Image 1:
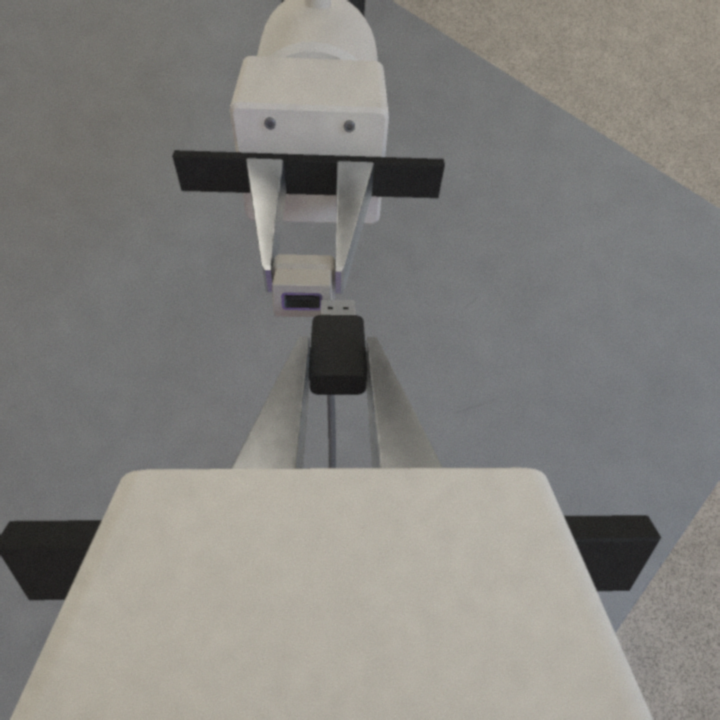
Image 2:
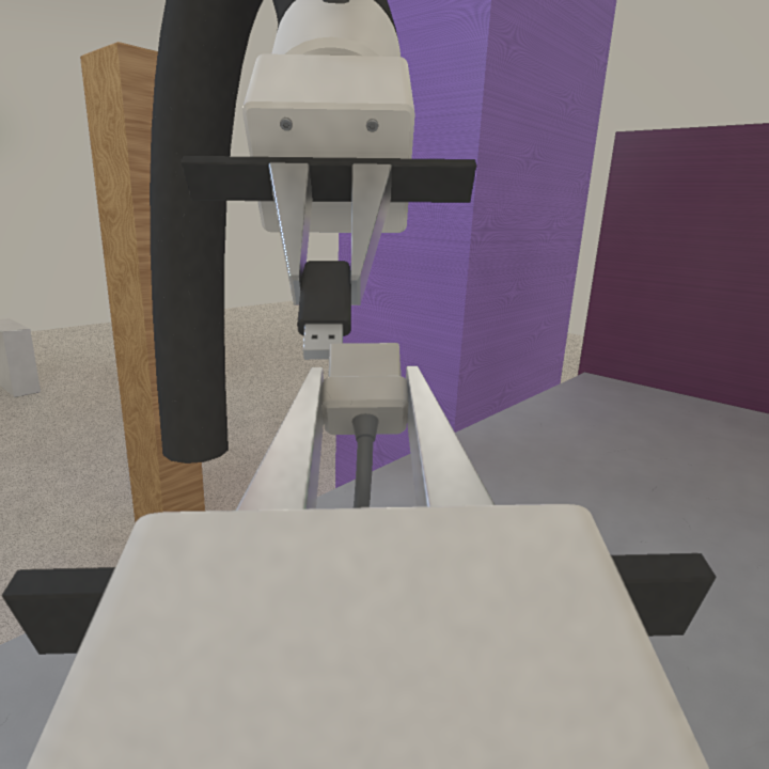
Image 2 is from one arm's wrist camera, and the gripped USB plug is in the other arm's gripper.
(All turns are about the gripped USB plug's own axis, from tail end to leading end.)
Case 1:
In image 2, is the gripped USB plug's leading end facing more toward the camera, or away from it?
Toward

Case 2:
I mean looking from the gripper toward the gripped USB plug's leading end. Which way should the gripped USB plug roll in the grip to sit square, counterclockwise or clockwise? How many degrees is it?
0°
